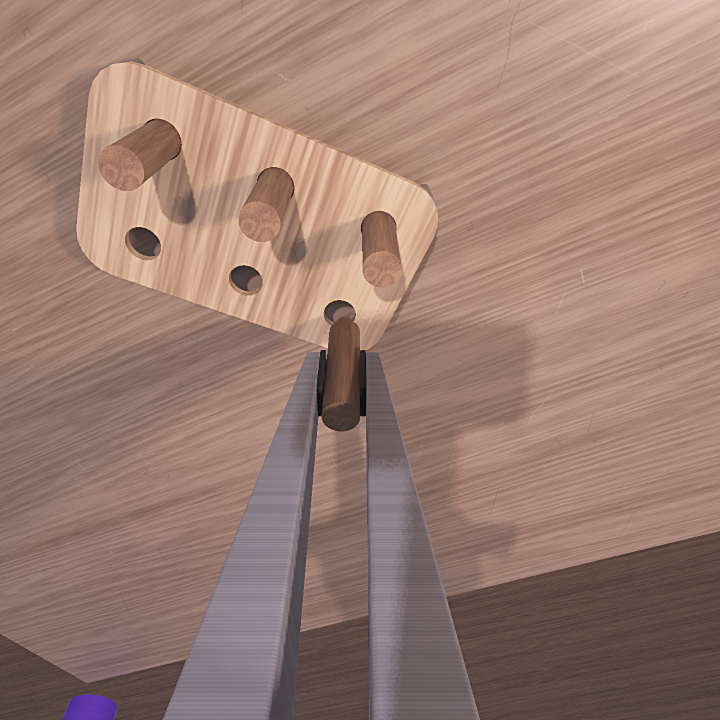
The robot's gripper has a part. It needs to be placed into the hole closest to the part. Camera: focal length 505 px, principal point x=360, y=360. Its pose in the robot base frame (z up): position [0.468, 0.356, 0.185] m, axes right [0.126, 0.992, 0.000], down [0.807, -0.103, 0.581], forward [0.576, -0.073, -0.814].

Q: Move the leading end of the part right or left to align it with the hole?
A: Left
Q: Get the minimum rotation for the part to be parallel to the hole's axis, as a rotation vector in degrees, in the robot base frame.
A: [0, 0, 0]
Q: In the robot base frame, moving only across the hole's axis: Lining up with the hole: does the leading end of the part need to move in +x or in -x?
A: -x
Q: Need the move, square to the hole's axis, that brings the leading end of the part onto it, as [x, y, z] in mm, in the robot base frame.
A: [-3.0, -1.7, 0.0]
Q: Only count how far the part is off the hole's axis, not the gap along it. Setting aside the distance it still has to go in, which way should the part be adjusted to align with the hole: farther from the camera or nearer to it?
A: Nearer
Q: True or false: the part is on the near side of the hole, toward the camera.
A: False
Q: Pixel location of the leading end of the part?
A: x=345, y=322
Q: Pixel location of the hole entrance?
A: x=339, y=314
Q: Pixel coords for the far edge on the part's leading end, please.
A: x=344, y=329
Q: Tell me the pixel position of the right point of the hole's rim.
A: x=355, y=315
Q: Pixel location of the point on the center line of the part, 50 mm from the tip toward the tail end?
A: x=341, y=410
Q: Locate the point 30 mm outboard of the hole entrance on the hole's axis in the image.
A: x=336, y=360
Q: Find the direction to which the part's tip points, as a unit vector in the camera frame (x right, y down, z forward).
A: [0.00, -0.58, 0.81]
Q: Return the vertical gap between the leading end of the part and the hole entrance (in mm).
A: 1.5 mm
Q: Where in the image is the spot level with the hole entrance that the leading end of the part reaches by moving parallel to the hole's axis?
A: x=345, y=320
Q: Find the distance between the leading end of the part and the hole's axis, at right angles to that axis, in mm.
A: 3.5 mm
